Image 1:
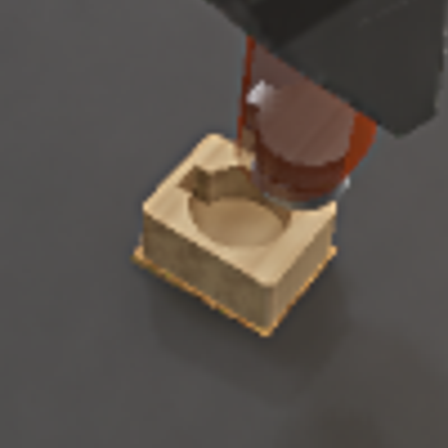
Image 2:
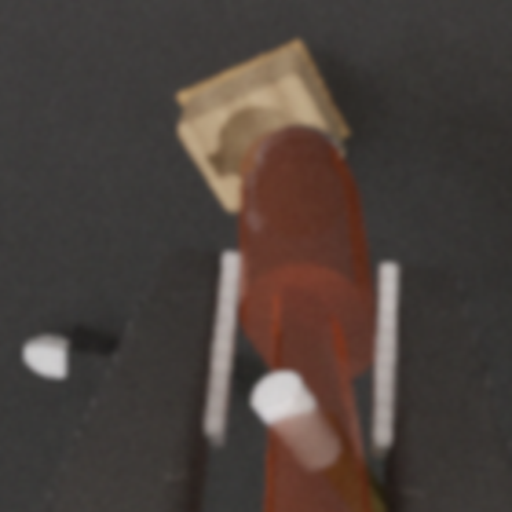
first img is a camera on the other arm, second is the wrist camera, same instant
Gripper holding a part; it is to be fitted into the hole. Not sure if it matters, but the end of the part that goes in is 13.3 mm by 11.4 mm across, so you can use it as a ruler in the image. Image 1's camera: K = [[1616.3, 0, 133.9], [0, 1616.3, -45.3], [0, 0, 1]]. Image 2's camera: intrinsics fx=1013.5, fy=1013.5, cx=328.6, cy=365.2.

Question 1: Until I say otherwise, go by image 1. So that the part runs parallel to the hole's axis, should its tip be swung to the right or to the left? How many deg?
1° right

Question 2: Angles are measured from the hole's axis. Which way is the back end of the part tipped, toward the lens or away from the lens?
Toward the lens

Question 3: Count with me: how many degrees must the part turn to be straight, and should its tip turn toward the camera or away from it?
4 degrees, toward the camera.
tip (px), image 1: (300, 172)
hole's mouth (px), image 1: (240, 206)
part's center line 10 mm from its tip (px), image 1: (308, 120)
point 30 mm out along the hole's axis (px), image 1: (258, 35)
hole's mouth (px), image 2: (261, 146)
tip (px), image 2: (299, 159)
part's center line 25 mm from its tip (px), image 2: (307, 276)
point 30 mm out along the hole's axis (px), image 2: (248, 269)
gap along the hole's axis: 10.6 mm
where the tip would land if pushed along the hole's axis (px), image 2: (301, 121)
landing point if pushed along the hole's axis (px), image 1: (292, 228)
